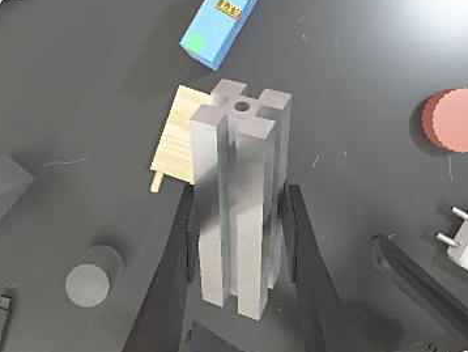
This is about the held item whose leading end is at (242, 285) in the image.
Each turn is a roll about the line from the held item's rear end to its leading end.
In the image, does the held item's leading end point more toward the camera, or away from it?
Away

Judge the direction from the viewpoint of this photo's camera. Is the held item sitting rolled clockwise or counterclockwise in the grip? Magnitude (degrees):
Clockwise, 22 degrees

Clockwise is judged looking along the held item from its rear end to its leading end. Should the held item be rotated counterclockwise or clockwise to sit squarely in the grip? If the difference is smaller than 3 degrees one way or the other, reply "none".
Counterclockwise
